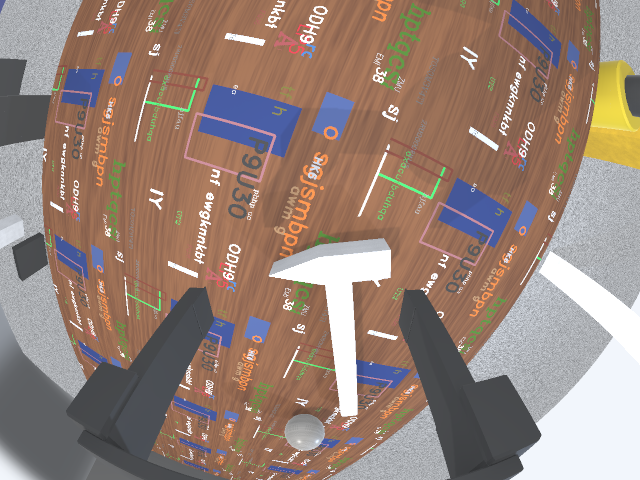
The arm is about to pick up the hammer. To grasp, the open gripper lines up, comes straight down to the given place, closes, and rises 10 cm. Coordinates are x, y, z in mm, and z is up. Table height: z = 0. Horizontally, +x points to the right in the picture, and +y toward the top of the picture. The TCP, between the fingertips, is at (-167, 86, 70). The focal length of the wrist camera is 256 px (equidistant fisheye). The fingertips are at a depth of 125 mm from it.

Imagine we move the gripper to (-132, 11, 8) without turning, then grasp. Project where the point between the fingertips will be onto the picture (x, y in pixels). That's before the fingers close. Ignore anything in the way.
(351, 334)

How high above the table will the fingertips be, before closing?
8 mm

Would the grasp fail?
No.

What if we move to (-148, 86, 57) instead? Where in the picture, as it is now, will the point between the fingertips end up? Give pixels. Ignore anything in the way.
(340, 294)

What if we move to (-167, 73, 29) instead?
(308, 287)

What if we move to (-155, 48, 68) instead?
(325, 355)
